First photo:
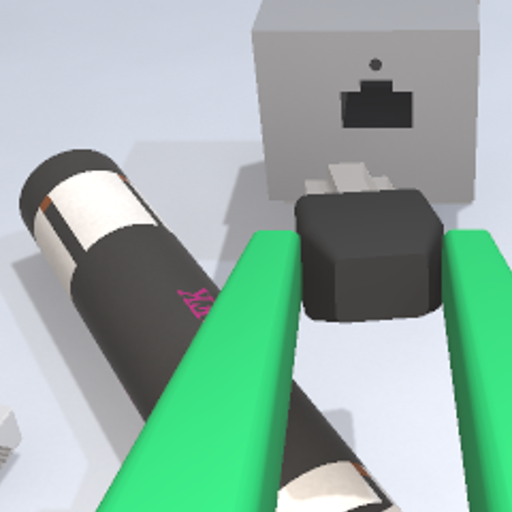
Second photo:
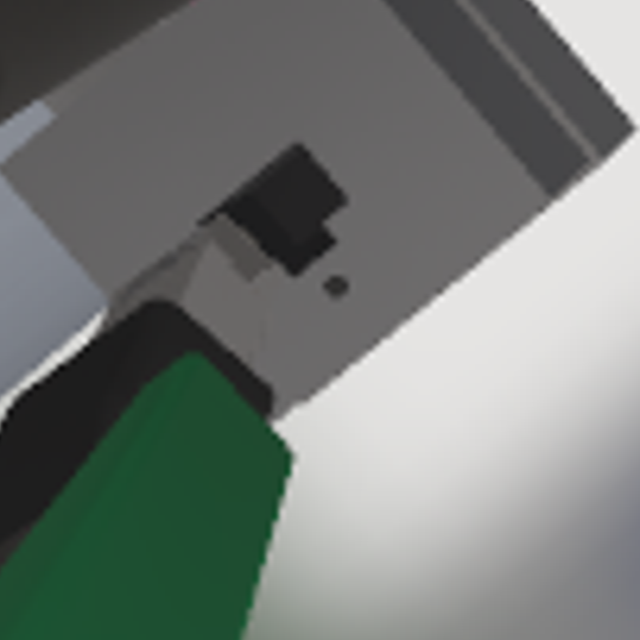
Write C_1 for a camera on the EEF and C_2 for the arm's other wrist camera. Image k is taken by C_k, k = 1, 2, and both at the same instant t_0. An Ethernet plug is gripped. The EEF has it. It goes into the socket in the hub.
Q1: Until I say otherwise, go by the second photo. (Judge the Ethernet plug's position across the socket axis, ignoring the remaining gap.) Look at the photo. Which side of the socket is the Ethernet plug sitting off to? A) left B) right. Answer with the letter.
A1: B
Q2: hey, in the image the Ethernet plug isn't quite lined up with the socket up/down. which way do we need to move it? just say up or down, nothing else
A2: down
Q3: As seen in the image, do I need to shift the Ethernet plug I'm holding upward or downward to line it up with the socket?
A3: downward
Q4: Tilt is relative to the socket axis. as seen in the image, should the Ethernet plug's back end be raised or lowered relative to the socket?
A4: it should be raised.
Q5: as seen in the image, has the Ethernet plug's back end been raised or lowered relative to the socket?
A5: it's been lowered.
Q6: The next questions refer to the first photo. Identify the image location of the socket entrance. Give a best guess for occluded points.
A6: (377, 109)
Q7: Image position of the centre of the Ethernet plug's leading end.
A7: (346, 200)
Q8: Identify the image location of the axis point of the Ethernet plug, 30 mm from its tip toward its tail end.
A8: (378, 279)
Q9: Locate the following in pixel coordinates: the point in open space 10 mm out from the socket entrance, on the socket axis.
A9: (374, 141)
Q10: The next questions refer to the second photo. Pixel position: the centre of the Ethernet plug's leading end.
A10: (201, 279)
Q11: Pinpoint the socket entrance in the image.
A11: (273, 211)
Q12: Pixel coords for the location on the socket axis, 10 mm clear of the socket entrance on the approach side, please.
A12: (236, 235)
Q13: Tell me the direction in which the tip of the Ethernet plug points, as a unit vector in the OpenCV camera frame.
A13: [0.02, -0.48, 0.88]
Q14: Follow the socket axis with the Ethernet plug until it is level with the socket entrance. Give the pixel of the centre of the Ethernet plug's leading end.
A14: (312, 205)
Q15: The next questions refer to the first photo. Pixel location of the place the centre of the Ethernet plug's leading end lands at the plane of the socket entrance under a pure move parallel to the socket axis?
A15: (358, 101)
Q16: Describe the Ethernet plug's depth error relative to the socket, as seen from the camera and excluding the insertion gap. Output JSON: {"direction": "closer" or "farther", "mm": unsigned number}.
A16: {"direction": "closer", "mm": 1}
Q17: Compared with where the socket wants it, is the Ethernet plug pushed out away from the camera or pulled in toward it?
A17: Pulled in
